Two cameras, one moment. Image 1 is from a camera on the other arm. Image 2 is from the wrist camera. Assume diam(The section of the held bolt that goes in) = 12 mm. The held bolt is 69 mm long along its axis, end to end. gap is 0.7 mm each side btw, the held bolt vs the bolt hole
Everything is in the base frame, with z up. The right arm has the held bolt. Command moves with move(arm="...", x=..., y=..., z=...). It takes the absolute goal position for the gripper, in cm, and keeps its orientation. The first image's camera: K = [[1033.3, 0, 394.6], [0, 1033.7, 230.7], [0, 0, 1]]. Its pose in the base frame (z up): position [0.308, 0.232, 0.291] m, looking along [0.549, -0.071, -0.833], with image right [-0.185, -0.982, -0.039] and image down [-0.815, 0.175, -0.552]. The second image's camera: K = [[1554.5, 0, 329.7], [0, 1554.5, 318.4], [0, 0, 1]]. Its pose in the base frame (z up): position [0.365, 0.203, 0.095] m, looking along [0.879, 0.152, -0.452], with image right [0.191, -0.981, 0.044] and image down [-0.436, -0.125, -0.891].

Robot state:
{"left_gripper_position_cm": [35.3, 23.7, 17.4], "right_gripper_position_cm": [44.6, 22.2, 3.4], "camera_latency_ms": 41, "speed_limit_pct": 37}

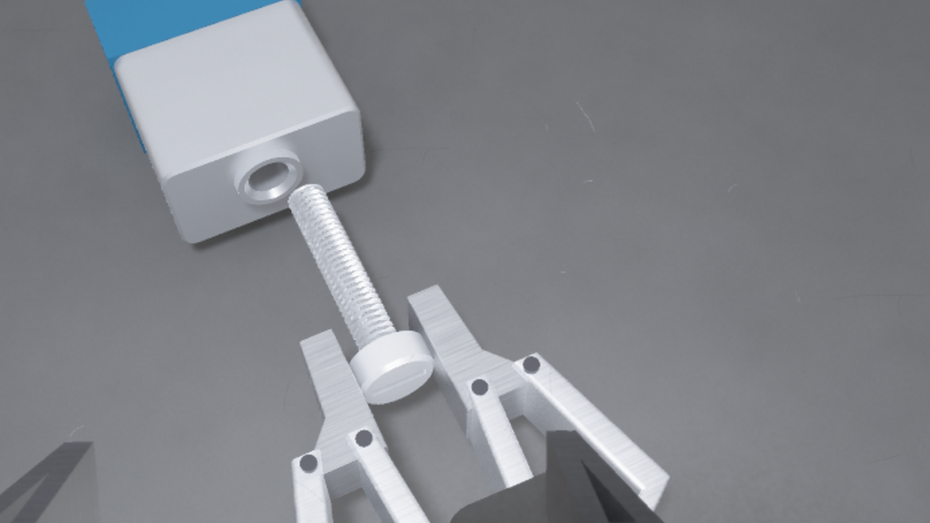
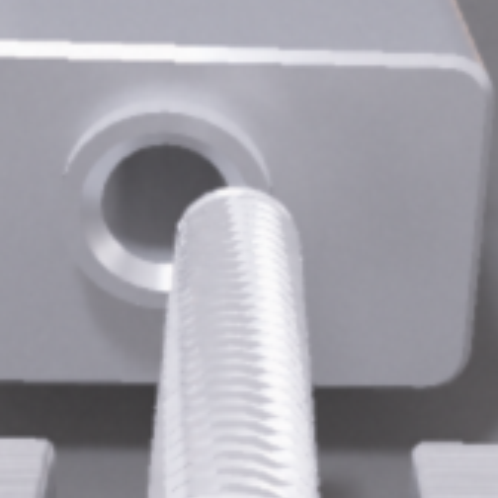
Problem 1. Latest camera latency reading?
41 ms

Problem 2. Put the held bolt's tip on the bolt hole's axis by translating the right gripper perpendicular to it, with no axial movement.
move(arm="right", x=44.4, y=22.9, z=3.2)

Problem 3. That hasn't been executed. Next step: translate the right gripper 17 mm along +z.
move(arm="right", x=44.6, y=22.2, z=5.1)
